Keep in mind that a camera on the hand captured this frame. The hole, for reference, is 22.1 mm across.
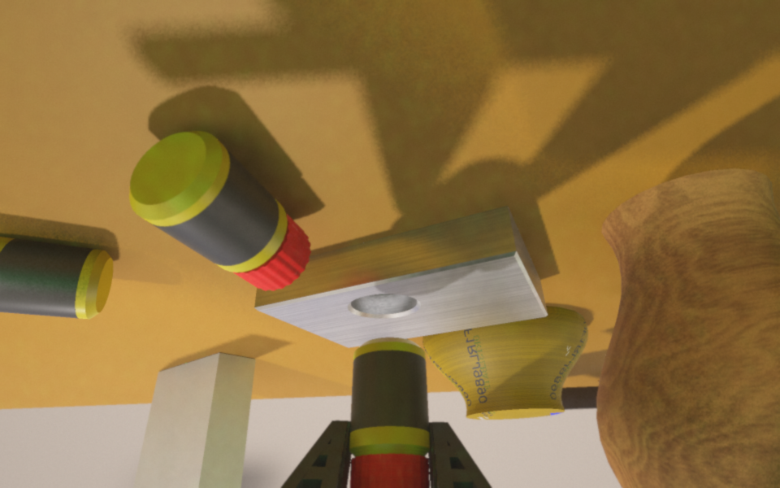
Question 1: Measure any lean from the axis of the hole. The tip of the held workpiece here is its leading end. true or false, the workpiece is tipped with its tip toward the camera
false
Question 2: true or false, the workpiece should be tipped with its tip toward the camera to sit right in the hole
true
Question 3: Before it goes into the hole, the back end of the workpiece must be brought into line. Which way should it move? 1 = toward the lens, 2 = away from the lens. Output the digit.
2
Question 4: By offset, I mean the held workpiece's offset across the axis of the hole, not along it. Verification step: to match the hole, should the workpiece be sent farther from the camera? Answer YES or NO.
YES
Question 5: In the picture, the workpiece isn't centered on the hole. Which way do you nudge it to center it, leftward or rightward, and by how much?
Leftward, 1.3 mm
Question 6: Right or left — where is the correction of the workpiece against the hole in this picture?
Left
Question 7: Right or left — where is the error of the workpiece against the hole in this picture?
Right
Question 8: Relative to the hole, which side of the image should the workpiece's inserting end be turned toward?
Left
